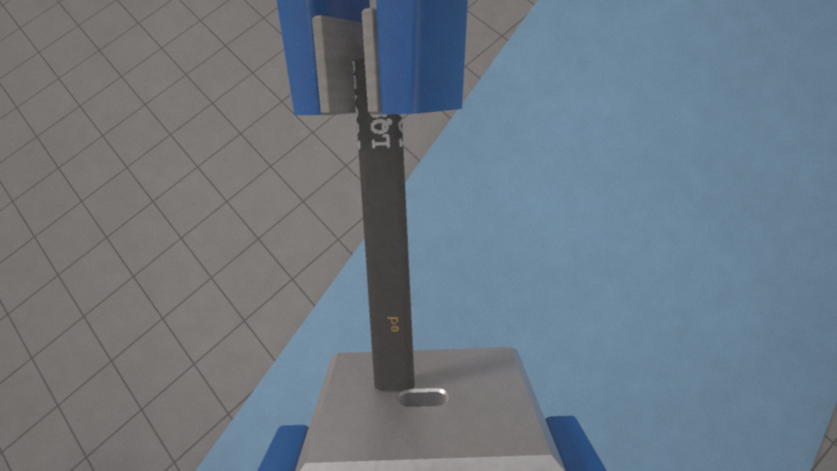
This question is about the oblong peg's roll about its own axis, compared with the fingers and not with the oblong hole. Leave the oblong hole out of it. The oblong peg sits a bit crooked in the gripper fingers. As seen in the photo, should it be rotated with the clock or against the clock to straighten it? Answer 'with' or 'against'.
with
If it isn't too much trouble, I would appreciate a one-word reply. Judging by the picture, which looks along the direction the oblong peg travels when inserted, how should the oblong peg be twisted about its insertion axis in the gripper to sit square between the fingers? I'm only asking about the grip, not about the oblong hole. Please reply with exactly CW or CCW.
CW
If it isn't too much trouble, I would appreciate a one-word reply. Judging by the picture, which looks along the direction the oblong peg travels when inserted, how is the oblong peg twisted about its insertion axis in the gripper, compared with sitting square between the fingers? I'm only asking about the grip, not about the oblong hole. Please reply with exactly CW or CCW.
CCW
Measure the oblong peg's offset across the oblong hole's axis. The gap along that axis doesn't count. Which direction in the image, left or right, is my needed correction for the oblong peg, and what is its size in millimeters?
Right, 5.8 mm
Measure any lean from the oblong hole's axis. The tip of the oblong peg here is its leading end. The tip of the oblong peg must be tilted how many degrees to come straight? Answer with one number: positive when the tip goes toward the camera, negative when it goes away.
-5°
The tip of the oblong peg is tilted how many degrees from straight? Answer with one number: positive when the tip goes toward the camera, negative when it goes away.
+5°
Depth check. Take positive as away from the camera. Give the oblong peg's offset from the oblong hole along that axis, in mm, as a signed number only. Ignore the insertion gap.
+3.9
